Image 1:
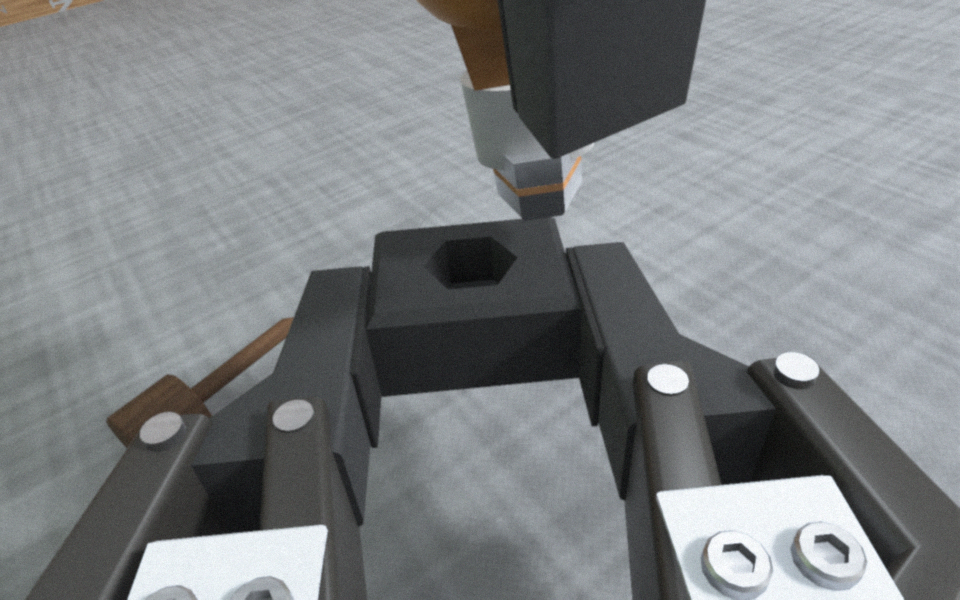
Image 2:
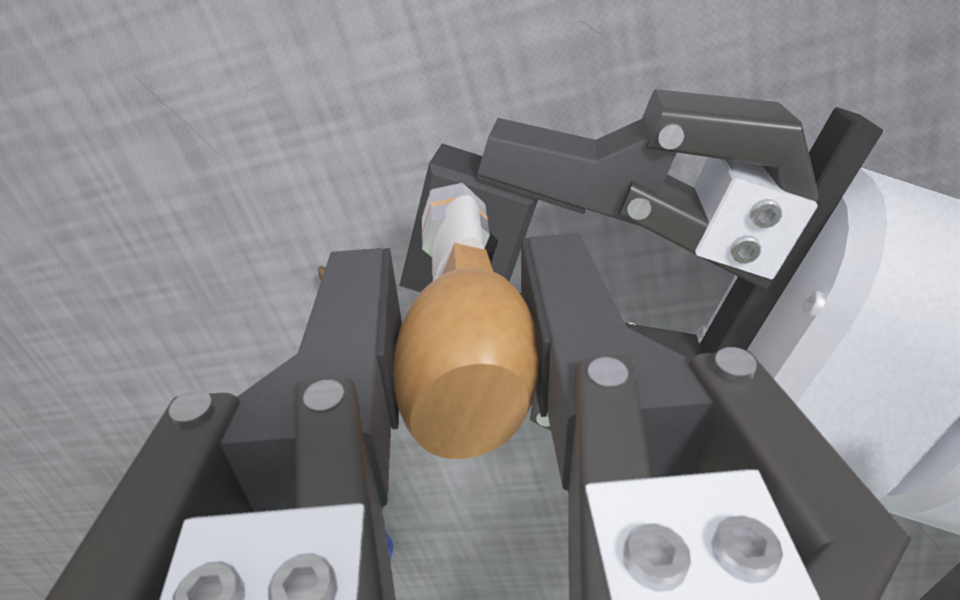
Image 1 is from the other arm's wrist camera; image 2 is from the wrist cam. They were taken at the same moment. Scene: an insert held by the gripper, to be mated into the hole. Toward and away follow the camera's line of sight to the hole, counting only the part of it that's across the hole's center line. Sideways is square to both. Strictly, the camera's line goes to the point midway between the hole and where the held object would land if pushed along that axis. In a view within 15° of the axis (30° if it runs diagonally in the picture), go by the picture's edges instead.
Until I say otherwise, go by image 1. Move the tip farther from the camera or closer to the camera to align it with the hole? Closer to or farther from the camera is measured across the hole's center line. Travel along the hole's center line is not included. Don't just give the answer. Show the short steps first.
Image 1: tip at (540,194), hole at (470,261)
Image 2: tip at (453,207), hole at (466,246)
Let g be the gap along the axis, d the offset away from image 1's camera, and s the offset to the right in image 1
s ≈ 11.2 mm
In image 1 it looks 9.2 mm out along the axis: 0.81 g + 0.59 d - 0.04 s = 9.2
In image 2 it looks -5.1 mm across the axis (right is positive): -1.0 d + 0.02 s = -5.1
Solving: g = 8.0 mm, d = 5.3 mm
Final answer: Closer

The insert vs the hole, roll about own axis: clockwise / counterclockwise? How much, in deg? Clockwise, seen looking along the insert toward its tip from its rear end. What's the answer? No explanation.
Clockwise, 3 degrees

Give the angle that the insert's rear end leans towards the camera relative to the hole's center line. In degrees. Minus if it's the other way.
15

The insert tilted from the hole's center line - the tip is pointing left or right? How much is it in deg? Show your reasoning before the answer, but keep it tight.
Tip at (540,194)
10 mm back along its center line: (534,144)
If it were straight, that would be at (540,133)
The difference has a component of 6.9 px left
At about 7.12 px/mm, that's 6.9 / 7.12 = 1.0 mm
Its rear end leans asin(1.0 / 10) = 6° that way, so its tip points right
Final answer: Right, 6 degrees

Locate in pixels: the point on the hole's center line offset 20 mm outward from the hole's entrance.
(459,142)

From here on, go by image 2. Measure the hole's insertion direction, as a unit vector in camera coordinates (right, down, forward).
[0.14, -0.50, 0.86]

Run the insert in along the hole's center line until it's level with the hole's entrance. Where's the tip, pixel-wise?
(459,192)

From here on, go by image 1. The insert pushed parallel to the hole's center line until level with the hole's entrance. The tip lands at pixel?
(540,238)
